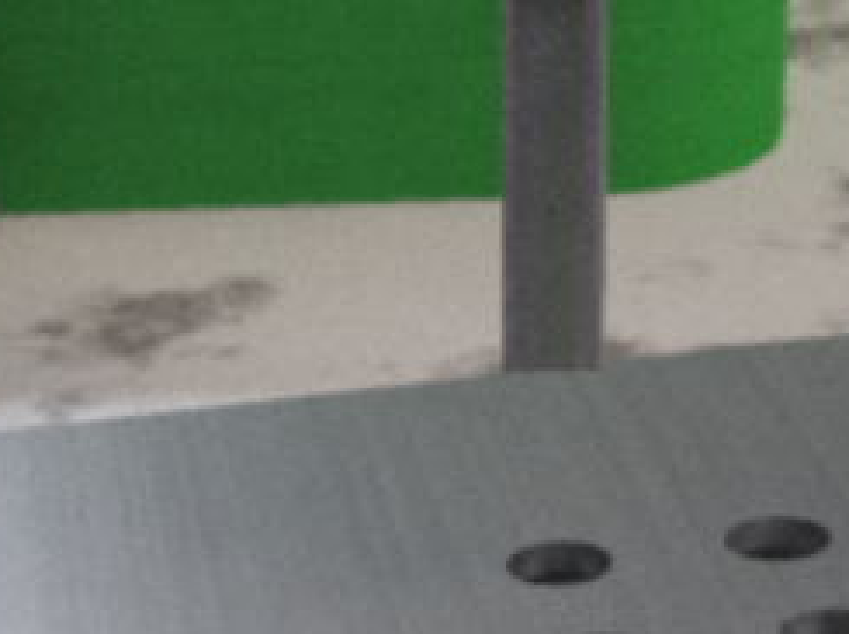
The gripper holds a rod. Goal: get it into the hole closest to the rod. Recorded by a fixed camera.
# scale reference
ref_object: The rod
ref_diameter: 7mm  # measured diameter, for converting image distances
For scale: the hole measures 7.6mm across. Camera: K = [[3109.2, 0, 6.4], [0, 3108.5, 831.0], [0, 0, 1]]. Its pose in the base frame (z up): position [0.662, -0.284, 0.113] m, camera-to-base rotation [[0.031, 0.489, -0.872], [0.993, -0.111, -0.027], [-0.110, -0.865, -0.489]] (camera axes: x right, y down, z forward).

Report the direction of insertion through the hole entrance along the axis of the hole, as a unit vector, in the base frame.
[0.00, 0.00, -1.00]
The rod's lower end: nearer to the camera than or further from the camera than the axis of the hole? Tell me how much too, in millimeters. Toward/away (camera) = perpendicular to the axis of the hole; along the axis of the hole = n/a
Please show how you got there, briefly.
Lower end at x=553, y=370, hole at x=559, y=563
Gap along the axis ≈ 14.7 mm
Pushed straight in, it lands at x=558, y=563
Its miss has a component of 0.0 px further from the camera
Scale that way ≈ 5.98 px/mm
Offset = 0.0 / 5.98 = 0.0 mm
So: 0.0 mm
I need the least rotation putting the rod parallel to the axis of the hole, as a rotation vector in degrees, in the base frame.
[5, 21, 0]
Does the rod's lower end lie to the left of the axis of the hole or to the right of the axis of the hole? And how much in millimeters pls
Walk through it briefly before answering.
Lower end at x=553, y=370, hole at x=559, y=563
Gap along the axis ≈ 14.7 mm
Pushed straight in, it lands at x=558, y=563
Its miss has a component of 1.0 px to the left
Scale that way ≈ 14.22 px/mm
Offset = 1.0 / 14.22 = 0.1 mm
So: 0.1 mm left
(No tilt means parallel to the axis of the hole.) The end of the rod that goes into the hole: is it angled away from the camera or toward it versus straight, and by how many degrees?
Toward the camera, 21°
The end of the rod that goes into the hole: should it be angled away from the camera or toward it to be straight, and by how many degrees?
Away from the camera, 21°
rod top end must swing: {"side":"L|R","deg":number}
{"side":"L","deg":2}
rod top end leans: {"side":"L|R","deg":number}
{"side":"R","deg":2}
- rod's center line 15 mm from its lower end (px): x=554, y=149
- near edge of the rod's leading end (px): x=554, y=371
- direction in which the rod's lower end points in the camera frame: [0.02, 0.99, 0.15]
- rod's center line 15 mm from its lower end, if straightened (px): x=547, y=160
